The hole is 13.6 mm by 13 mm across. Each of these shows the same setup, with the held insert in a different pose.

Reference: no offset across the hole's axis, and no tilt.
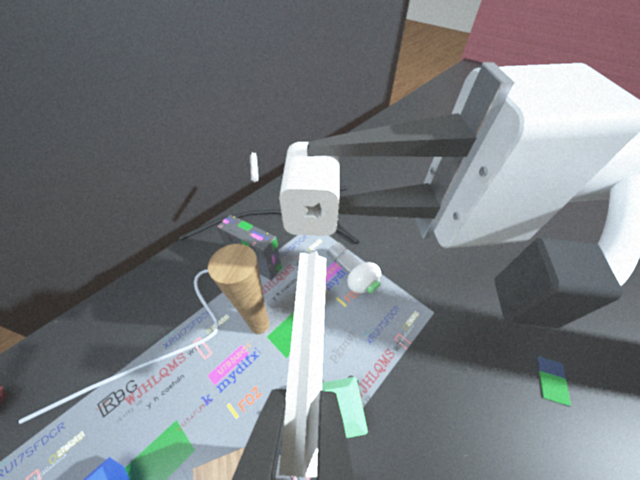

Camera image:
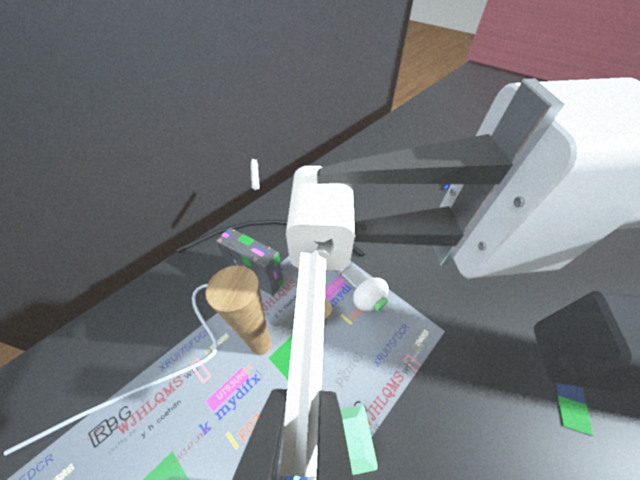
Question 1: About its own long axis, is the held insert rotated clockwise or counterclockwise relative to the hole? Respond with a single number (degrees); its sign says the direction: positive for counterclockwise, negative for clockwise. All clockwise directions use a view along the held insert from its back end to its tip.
-5.6

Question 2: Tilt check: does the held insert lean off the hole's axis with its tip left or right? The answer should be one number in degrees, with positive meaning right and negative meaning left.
0.0

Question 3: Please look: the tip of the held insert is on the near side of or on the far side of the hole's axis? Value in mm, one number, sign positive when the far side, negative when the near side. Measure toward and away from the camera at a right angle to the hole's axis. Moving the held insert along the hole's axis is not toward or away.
4

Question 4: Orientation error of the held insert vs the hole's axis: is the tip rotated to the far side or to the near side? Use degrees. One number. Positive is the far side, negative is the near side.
0.0
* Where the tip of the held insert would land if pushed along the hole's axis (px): (312, 251)
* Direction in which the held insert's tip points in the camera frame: [0.04, -0.81, 0.59]

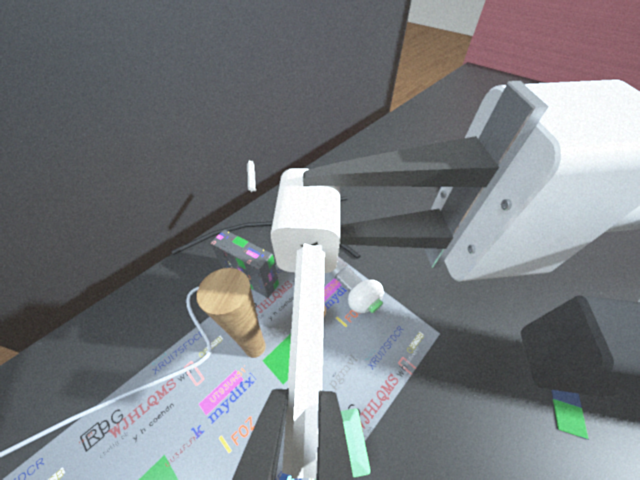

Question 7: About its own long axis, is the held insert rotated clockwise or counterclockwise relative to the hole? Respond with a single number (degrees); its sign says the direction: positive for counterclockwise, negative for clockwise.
-26.4

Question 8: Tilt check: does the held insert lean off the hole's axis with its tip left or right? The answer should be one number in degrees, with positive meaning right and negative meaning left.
-1.5

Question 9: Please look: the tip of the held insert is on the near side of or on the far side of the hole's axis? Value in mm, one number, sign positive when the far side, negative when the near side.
-4

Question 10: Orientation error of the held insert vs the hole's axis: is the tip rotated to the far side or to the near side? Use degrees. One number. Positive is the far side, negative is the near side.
-8.7
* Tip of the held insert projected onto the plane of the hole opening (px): (311, 244)
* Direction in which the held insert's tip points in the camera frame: [0.02, -0.89, 0.46]

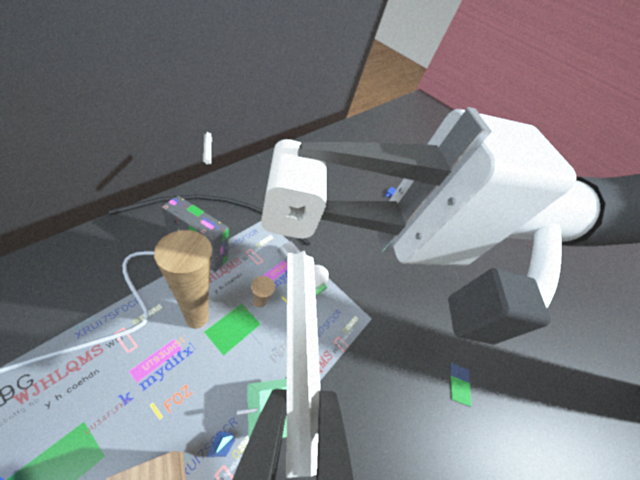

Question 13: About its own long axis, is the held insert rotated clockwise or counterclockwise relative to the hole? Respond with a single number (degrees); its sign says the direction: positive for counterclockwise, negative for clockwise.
9.4

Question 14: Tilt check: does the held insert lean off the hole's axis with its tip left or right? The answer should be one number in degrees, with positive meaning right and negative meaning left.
-4.5

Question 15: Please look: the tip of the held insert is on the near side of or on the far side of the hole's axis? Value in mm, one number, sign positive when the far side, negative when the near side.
0
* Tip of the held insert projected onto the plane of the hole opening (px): (302, 214)
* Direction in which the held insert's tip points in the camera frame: [-0.06, -0.81, 0.58]

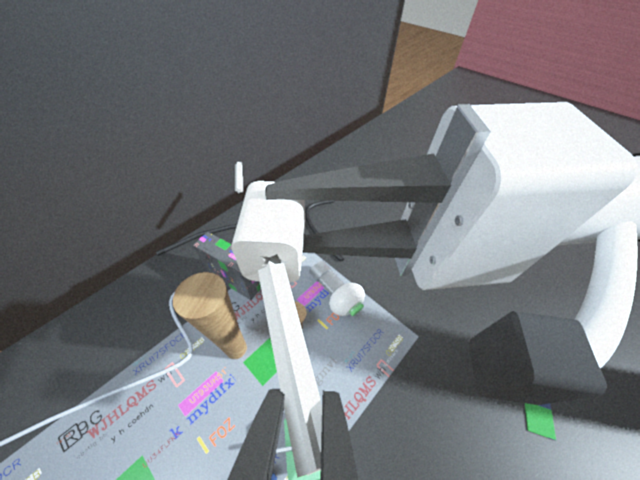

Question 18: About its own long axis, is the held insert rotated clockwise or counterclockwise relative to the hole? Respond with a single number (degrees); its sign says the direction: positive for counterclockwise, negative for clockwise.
22.0

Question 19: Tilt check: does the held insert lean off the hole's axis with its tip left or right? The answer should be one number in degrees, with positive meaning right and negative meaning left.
-17.3

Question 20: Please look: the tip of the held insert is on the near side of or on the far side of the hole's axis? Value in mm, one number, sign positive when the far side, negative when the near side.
3

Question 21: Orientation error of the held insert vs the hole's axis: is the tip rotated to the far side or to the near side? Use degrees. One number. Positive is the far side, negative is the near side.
10.8
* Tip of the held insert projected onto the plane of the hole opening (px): (272, 265)
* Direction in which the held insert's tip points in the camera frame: [-0.29, -0.70, 0.65]

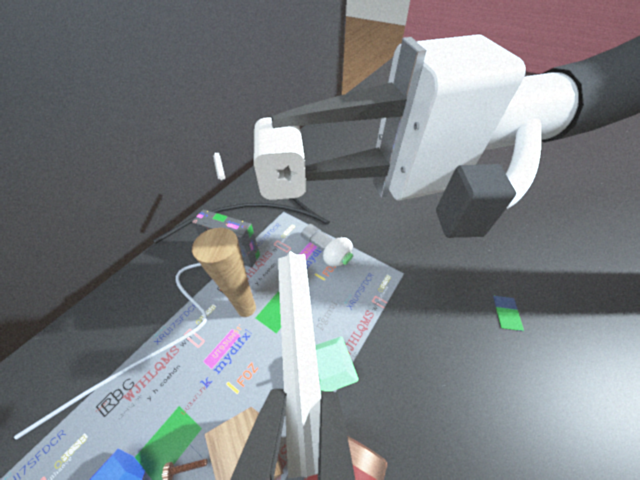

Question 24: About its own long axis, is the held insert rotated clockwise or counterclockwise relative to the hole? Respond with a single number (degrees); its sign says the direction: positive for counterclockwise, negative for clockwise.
22.7

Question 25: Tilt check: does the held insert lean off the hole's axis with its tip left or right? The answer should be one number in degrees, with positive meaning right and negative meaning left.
0.0

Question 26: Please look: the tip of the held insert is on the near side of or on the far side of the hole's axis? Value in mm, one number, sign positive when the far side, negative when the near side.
-6

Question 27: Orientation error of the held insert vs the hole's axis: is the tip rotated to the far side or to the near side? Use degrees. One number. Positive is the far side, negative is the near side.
0.0
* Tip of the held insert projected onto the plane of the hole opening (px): (284, 166)
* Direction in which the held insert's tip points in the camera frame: [-0.13, -0.80, 0.59]

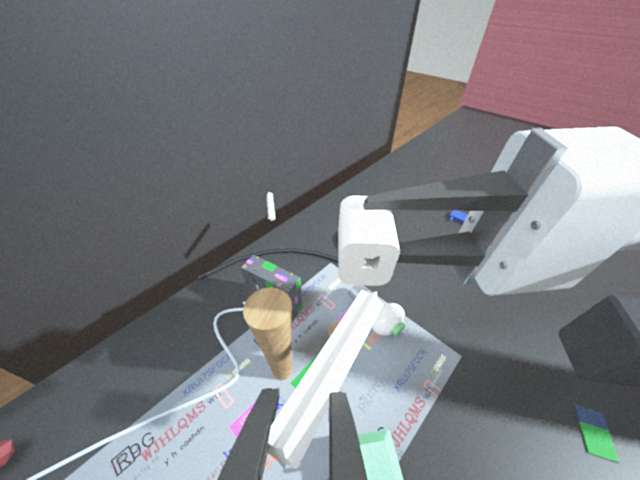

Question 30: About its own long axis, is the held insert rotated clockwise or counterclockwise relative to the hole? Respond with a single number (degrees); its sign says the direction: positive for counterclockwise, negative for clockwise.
2.8

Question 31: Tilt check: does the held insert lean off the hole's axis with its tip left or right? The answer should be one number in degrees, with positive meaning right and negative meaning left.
22.9

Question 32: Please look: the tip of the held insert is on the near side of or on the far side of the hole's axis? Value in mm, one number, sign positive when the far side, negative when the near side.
4

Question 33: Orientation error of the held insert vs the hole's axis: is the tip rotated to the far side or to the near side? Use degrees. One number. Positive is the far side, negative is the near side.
23.2
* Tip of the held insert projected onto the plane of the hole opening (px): (367, 268)
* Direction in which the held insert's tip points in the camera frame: [0.49, -0.42, 0.77]

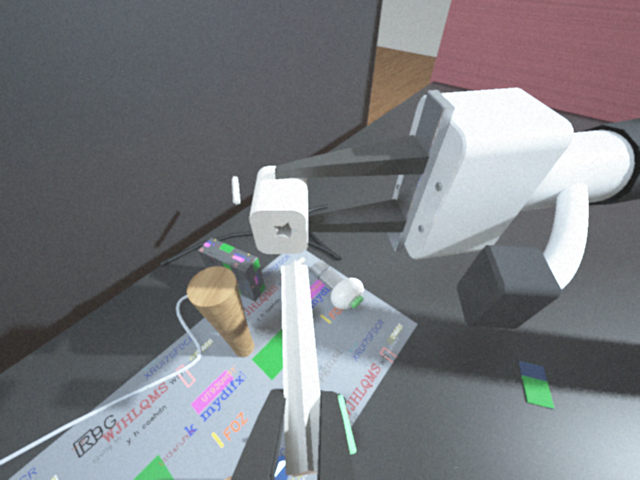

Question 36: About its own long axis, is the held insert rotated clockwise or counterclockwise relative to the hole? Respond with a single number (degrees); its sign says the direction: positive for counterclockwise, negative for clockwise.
12.1

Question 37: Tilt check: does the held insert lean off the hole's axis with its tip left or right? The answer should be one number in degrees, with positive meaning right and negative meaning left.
-4.3

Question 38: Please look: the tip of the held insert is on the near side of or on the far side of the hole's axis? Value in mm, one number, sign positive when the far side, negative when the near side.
-2

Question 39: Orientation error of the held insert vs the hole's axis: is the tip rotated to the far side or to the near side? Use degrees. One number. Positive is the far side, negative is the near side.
5.7
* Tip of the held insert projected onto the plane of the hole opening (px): (295, 229)
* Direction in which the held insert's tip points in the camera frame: [-0.11, -0.70, 0.70]
